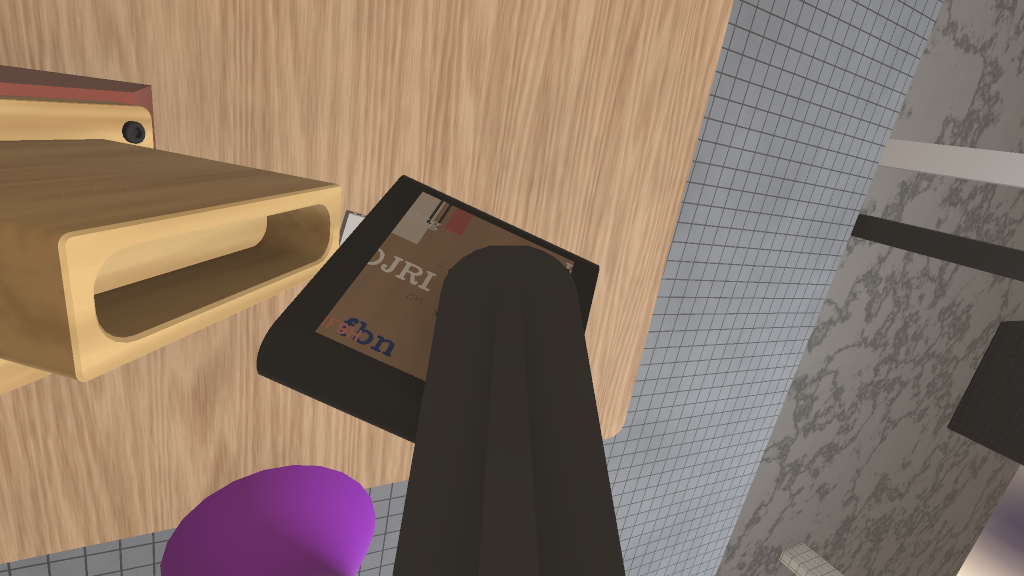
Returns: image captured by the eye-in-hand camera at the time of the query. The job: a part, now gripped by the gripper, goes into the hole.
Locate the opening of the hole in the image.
[248, 256]
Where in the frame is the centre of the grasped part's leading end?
[344, 259]
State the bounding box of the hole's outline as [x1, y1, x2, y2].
[93, 201, 333, 350]
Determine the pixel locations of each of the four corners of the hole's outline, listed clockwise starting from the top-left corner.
[93, 258], [333, 201], [331, 256], [104, 350]
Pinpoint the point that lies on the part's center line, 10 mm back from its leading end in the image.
[401, 285]
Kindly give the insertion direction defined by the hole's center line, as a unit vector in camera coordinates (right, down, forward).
[-0.96, -0.21, 0.16]
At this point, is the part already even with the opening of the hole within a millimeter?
no
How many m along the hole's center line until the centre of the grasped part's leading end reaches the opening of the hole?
0.0112 m
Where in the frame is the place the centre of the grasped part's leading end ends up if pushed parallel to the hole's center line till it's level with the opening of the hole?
[282, 245]
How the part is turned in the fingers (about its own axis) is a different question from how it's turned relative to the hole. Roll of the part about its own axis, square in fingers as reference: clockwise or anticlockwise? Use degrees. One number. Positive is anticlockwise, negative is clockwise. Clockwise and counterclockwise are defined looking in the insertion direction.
-11
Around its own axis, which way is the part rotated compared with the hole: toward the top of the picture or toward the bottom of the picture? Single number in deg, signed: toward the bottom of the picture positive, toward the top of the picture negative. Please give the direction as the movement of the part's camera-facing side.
23
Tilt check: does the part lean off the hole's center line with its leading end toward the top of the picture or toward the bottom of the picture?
up
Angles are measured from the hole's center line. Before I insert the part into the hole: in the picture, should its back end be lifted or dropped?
Lifted
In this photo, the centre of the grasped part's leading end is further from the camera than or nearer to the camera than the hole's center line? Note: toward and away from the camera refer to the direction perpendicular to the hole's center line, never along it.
further
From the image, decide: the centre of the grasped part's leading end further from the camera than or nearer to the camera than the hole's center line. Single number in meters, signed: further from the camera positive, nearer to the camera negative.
0.0076
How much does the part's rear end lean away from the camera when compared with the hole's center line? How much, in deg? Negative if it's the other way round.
12
